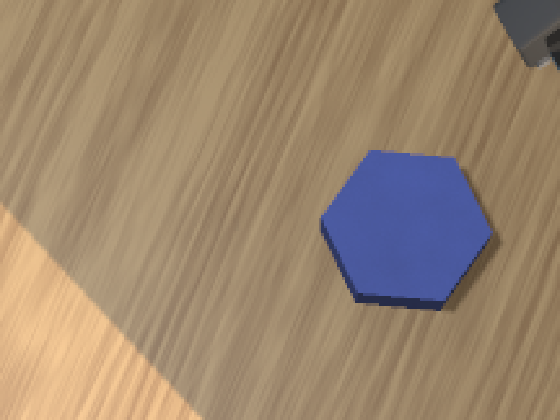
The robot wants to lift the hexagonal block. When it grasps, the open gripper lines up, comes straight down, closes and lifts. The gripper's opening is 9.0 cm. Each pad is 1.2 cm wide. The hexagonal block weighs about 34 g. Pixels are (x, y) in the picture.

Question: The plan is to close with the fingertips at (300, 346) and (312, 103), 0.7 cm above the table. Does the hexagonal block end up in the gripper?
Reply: No
